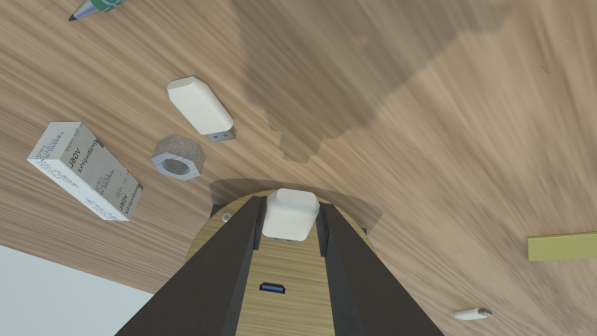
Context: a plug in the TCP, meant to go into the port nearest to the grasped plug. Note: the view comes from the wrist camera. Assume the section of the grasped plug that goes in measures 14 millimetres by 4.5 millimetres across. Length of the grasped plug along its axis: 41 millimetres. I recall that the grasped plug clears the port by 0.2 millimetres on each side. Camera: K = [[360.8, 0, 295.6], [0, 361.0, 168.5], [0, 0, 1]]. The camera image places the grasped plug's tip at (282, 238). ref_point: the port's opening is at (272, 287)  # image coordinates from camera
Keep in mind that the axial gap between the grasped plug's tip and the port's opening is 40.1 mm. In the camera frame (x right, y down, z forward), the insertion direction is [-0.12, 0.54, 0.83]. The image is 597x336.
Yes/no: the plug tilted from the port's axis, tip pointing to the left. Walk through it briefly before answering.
Tip at (282, 238)
30 mm back along its center line: (291, 210)
If it were straight, that would be at (288, 211)
The difference has a component of 3.1 px to the right
At about 2.45 px/mm, that's 3.1 / 2.45 = 1.3 mm
Its tail end leans asin(1.3 / 30) = 2° that way, so its tip points to the left
So: Yes
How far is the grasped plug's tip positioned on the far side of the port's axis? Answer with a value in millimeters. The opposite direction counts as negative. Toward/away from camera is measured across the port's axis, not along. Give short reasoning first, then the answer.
Tip at (282, 238), port at (272, 287)
Gap along the axis ≈ 40.1 mm
Pushed straight in, it lands at (275, 265)
Its miss has a component of 22.4 px further from the camera
Scale that way ≈ 1.79 px/mm
Offset = 22.4 / 1.79 = 12.5 mm
So: +12.5
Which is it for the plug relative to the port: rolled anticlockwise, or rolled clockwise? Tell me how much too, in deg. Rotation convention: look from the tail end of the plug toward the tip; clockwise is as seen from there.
Anticlockwise, 3°
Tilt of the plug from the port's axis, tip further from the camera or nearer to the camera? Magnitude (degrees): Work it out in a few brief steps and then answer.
Tip at (282, 238)
30 mm back along its center line: (291, 210)
If it were straight, that would be at (288, 211)
The difference has a component of 1.6 px further from the camera
At about 2.2 px/mm, that's 1.6 / 2.2 = 0.7 mm
Its tail end leans asin(0.7 / 30) = 1° that way, so its tip points nearer to the camera
So: Nearer, 1°
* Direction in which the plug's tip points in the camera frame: [-0.17, 0.55, 0.82]
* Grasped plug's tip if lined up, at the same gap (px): (278, 264)
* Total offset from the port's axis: 12.6 mm
